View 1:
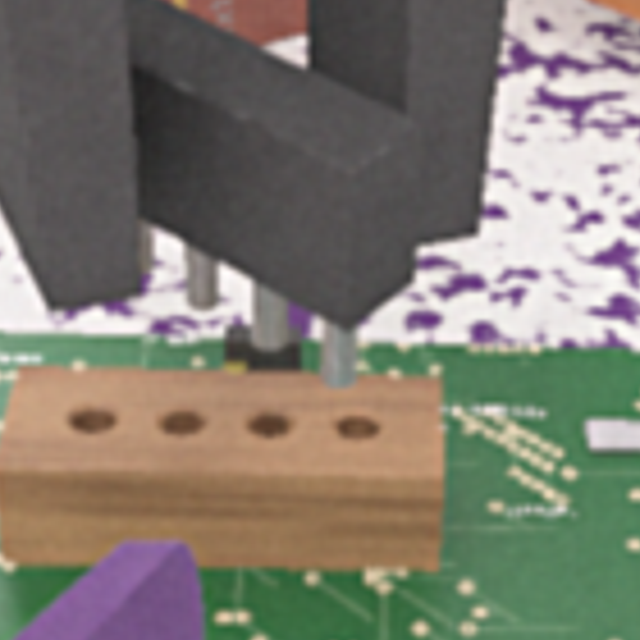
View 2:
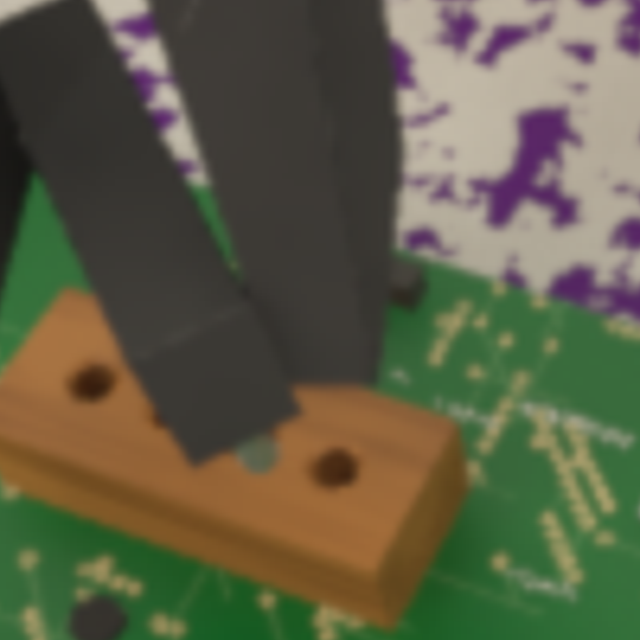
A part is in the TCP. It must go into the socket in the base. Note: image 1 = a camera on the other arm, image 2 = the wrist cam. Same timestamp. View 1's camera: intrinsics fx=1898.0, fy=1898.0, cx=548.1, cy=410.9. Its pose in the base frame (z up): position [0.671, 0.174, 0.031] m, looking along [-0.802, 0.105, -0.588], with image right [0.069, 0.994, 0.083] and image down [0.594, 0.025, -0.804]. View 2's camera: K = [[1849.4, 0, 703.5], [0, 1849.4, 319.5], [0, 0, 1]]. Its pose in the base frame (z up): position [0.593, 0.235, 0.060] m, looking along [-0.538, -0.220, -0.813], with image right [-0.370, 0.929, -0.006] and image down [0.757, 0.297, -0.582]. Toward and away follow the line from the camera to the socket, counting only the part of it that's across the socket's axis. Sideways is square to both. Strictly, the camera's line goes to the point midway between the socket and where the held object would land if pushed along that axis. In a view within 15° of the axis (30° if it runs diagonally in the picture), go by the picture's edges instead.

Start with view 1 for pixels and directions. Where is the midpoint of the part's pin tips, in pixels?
(236, 320)
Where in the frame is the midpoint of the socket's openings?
(226, 420)
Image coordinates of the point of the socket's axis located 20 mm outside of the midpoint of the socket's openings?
(222, 234)
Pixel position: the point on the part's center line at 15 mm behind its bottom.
(232, 182)
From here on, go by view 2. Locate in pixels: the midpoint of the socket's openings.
(211, 421)
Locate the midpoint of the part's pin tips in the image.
(205, 344)
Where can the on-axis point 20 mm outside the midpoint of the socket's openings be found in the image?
(154, 284)
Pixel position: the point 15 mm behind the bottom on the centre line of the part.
(150, 245)
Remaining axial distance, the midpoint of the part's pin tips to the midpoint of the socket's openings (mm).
10 mm
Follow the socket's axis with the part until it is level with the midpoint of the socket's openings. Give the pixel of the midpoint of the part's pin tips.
(231, 409)
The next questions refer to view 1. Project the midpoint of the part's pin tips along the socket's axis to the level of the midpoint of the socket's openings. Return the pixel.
(238, 409)
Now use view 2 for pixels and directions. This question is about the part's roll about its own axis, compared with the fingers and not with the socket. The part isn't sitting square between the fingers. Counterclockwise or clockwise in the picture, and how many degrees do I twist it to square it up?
Clockwise, 28.9°
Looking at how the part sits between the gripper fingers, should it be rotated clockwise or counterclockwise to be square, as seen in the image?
Clockwise
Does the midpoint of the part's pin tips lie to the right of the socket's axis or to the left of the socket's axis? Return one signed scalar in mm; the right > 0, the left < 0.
2
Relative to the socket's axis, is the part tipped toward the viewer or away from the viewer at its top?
toward
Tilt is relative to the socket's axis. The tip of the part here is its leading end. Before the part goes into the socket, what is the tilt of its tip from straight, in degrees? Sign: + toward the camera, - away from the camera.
-3.6°
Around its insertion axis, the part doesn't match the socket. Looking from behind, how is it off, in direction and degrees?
Clockwise by 39.0°
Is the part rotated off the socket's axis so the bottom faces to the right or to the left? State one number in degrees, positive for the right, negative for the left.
4.1
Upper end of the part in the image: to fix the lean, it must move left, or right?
right
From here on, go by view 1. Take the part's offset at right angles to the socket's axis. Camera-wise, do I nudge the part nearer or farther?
nearer
